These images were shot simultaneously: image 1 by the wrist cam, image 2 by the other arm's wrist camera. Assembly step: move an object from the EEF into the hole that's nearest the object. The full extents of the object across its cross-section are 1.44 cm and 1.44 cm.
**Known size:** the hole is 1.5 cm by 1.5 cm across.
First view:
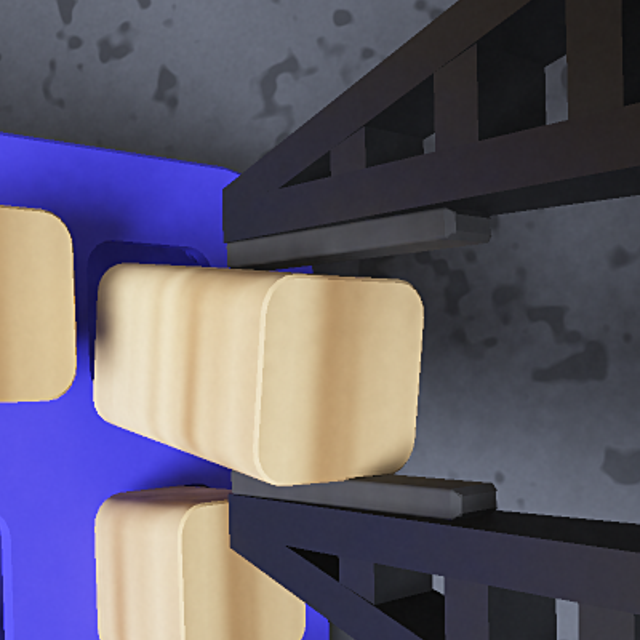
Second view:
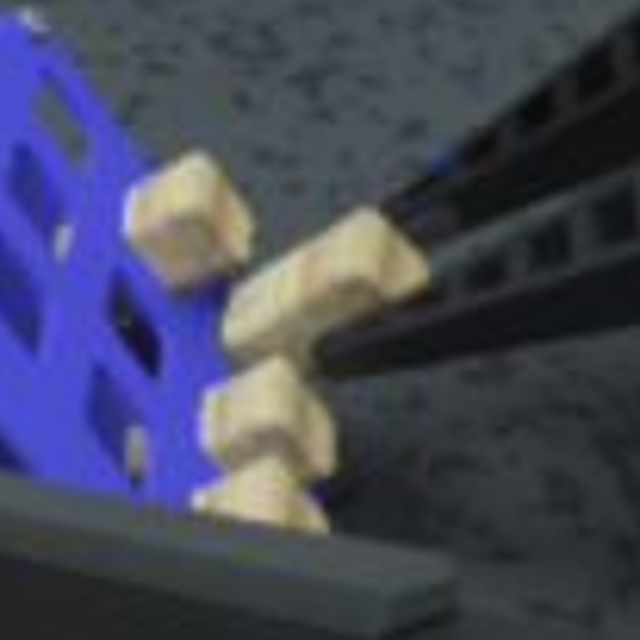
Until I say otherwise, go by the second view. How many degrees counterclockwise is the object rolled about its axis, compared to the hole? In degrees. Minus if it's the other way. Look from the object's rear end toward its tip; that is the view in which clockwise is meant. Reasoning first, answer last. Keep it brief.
Across its tip, its midline runs from (227, 310) to (290, 374)
Matched to the hole, that would run from (227, 309) to (290, 374)
So it's rolled about 0°
Answer: 0
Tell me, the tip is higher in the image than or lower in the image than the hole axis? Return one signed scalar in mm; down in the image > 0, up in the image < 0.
-0.7
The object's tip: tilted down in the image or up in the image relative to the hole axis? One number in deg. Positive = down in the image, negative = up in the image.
3
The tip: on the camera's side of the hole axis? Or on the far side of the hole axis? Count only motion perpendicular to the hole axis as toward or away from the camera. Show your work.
The second view: tip at (259, 342), hole at (241, 356)
The first view: tip at (166, 344), hole at (154, 321)
Let g be the gap along the axis, d the offset away from the second view's camera, and s the offset downward in the second view
s ≈ -0.7 mm
In the second view it looks 3.3 mm out along the axis: 0.94 g + 0.35 d = 3.3
In the first view it looks 2.2 mm across the axis (down is positive): -0.82 d + 0.57 s = 2.2
Solving: g = 4.7 mm, d = -3.2 mm
Answer: camera's side
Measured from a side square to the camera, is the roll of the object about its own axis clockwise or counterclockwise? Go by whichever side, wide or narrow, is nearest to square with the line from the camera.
counterclockwise
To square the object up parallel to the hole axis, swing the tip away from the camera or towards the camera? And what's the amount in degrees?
towards, 12°
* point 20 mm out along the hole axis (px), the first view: (300, 303)
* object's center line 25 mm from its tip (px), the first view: (335, 378)
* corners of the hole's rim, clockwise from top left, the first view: (85, 237), (212, 248), (217, 397), (90, 402)
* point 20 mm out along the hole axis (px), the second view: (354, 300)
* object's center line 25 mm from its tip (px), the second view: (387, 267)
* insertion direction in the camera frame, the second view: [-0.78, 0.47, 0.41]
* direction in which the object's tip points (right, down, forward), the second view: [-0.65, 0.50, 0.57]
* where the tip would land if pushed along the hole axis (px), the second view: (232, 355)
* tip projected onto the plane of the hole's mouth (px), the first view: (137, 347)
